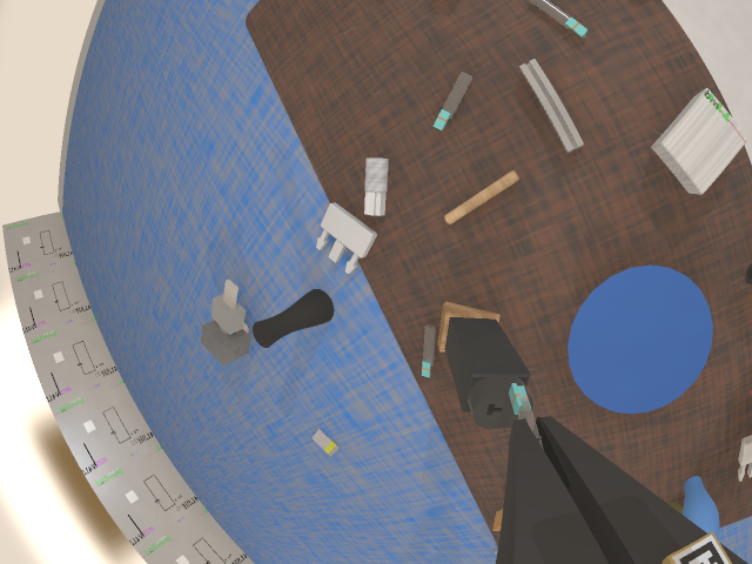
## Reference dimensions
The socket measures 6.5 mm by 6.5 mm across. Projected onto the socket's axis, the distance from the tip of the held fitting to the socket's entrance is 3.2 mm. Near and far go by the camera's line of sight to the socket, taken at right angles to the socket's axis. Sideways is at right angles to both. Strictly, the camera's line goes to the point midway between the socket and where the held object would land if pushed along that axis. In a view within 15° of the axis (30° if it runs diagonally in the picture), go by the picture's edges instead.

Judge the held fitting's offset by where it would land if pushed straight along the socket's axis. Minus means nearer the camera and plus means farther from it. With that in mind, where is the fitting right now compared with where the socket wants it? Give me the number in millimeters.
-9.4 mm

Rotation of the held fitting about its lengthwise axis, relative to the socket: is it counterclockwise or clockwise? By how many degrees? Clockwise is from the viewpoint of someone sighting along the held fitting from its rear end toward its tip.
Can't tell exactly from this view: probably between 4° clockwise and 25° counterclockwise. A closer look or another angle would help.

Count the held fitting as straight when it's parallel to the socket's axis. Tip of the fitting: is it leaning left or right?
Right.

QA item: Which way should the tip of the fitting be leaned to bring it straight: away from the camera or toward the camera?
The tip should be leaned 11° away from the camera.

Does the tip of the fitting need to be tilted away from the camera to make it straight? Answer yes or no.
yes

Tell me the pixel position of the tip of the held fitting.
[516, 387]

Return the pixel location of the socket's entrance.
[494, 410]

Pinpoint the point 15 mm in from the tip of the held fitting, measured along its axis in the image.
[525, 416]

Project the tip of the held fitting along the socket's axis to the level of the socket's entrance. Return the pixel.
[514, 383]

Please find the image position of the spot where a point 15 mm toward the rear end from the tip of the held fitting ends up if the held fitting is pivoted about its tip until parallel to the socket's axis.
[528, 410]
